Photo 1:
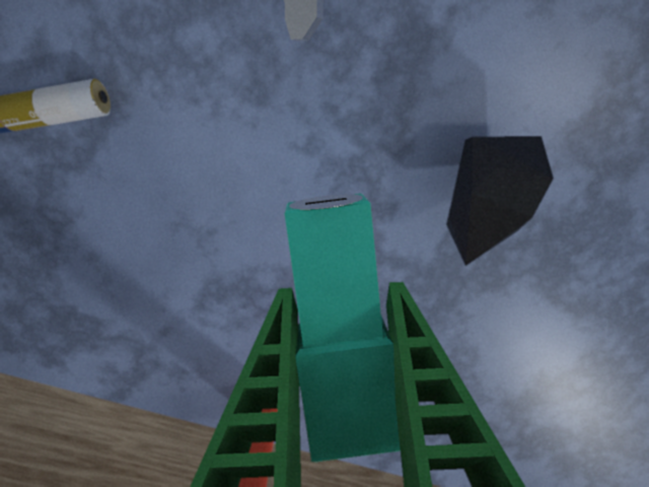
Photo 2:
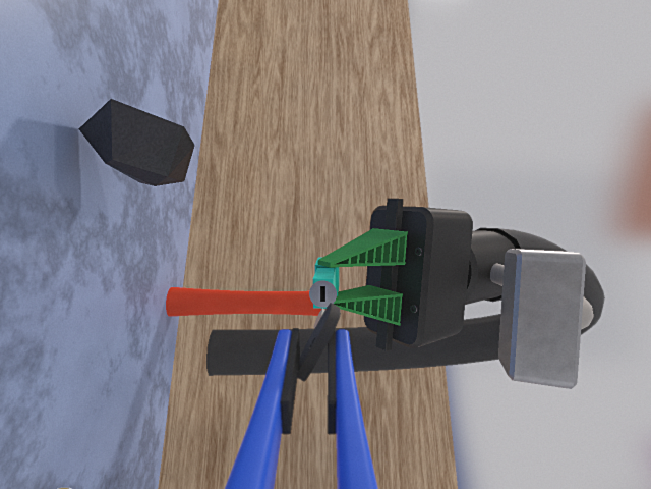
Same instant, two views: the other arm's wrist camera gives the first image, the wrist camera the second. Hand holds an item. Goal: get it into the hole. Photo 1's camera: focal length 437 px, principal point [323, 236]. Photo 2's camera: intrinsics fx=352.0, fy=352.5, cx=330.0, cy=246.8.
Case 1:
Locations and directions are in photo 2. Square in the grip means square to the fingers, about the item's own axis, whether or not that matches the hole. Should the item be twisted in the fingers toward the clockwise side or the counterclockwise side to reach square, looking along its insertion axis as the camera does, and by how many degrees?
the counterclockwise side, 29 degrees
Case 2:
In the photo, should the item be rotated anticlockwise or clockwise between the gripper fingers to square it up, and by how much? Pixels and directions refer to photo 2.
It should be rotated 29° anticlockwise between the fingers.
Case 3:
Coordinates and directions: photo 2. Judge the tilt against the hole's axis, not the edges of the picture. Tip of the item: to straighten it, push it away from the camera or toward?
Toward
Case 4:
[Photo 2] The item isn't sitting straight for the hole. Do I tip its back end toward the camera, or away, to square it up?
Away
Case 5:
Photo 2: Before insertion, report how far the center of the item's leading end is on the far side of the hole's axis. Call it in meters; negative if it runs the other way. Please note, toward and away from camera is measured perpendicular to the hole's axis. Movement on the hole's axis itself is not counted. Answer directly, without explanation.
0.0008
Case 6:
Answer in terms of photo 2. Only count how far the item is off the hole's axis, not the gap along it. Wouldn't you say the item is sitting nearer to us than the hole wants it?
No
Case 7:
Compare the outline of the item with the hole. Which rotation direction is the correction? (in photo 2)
Counterclockwise
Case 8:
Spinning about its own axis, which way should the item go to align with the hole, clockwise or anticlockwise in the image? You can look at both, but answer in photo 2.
It should go anticlockwise.
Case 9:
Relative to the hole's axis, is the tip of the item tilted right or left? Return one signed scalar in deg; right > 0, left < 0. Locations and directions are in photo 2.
-1
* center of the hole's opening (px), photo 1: [325, 201]
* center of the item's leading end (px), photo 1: [299, 40]
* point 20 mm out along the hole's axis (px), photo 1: [311, 81]
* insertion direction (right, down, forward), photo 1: [0.12, 0.96, 0.24]
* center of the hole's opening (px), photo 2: [322, 294]
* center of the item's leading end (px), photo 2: [320, 315]
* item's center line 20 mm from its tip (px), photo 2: [319, 327]
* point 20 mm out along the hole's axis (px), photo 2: [319, 307]
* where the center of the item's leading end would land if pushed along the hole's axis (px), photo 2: [325, 296]
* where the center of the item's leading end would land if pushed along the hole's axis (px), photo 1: [319, 203]
